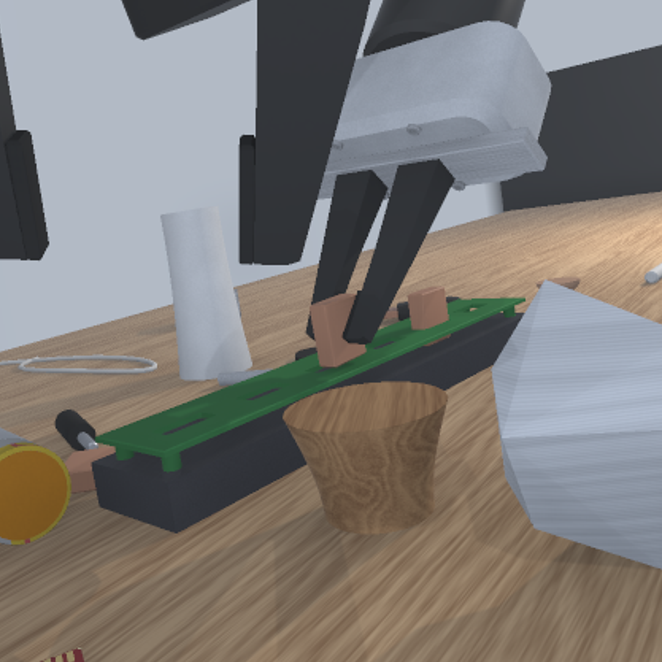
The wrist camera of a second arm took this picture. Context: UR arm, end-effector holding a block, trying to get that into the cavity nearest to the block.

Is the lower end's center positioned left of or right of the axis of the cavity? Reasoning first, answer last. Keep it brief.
Lower end at (343,360), cavity at (329,364)
Gap along the axis ≈ 1.9 mm
Pushed straight in, it lands at (344,365)
Its miss has a component of 14.8 px right
Scale that way ≈ 2.92 px/mm
Offset = 14.8 / 2.92 = 5.1 mm
Final answer: Right
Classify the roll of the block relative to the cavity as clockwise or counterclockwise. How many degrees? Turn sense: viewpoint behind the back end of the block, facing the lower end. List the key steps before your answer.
Across its lower end, its midline runs from (336,359) to (350,360)
Matched to the cavity, that would run from (336,359) to (350,360)
So it's rolled about 0°
Final answer: 0 degrees
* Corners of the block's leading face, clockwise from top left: (321,367), (351,352), (365,353), (335,367)
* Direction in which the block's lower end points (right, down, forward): [0.19, 0.97, 0.15]
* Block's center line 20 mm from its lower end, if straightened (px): (334,302)
